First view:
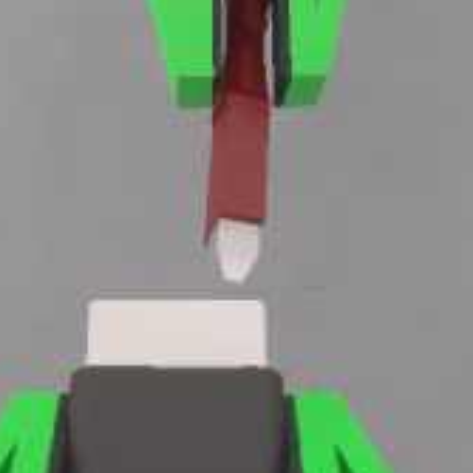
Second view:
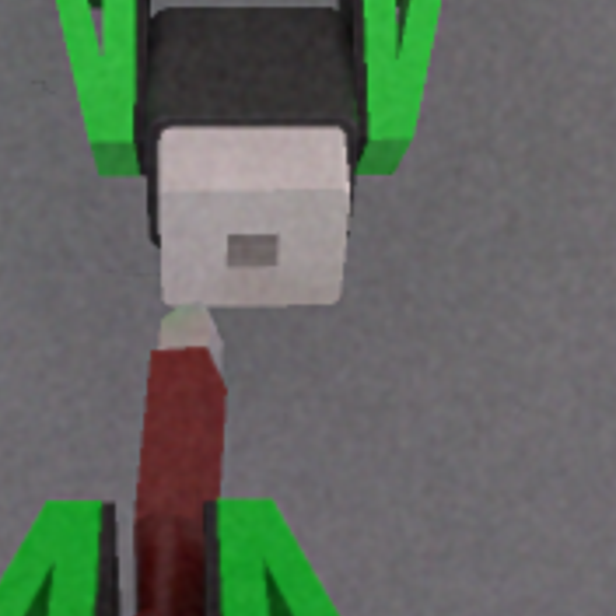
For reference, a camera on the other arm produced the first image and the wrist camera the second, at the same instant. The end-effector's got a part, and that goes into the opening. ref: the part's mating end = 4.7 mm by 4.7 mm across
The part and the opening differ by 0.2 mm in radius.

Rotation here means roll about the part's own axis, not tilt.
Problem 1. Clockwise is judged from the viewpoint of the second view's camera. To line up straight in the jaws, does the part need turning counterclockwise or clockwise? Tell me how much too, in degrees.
15° clockwise
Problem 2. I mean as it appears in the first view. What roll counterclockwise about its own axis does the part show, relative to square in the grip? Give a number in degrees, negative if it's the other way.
-15
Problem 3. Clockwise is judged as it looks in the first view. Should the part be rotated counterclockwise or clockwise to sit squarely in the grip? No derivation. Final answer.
Counterclockwise
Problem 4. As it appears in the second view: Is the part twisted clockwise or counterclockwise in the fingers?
Counterclockwise
